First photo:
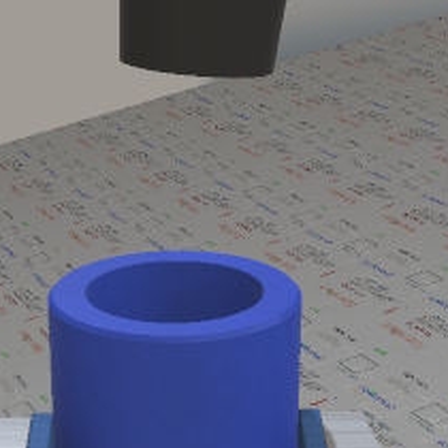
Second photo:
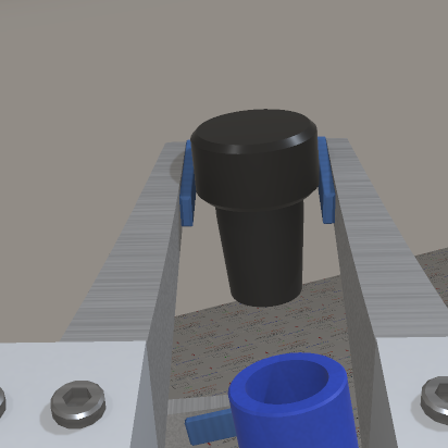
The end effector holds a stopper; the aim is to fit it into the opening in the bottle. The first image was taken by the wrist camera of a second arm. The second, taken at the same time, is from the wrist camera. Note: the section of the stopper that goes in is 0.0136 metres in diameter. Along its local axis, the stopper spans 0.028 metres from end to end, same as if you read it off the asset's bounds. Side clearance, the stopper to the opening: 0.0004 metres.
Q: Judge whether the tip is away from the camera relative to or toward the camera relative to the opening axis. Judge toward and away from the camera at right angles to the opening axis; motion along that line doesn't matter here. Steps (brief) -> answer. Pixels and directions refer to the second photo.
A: The second photo: tip at [266, 289], opening at [286, 381]
The first photo: tip at [196, 65], opening at [174, 290]
Let g be the gap along the axis, d the offset away from the second photo's camera, and s the offset to the right in the second photo
s ≈ -0.5 mm
In the second photo it looks 14.8 mm out along the axis: 0.87 g + 0.49 d = 14.8
In the first photo it looks 1.8 mm across the axis (right is positive): -1.0 d - 0.01 s = 1.8
Solving: g = 18.0 mm, d = -1.8 mm
Final answer: Toward
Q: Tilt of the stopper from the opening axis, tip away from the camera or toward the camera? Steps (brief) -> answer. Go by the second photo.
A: Tip at [266, 289]
20 mm back along its center line: [256, 173]
If it were straight, that would be at [244, 171]
The difference has a component of 3.3 px toward the camera
At about 1.73 px/mm, that's 3.3 / 1.73 = 1.9 mm
Its rear end leans asin(1.9 / 20) = 5° that way, so its tip points away from the camera
Final answer: Away
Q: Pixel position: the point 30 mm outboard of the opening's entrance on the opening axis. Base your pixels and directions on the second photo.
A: [255, 215]
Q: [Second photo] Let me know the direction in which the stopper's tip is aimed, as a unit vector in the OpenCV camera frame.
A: [0.09, 0.93, 0.37]
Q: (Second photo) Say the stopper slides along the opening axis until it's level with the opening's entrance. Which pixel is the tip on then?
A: [284, 386]
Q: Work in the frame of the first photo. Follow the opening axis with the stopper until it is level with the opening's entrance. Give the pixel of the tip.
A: [196, 292]
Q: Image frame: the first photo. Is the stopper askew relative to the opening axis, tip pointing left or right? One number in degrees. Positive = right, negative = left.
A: -5
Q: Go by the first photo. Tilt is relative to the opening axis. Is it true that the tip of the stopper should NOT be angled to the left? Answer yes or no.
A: yes
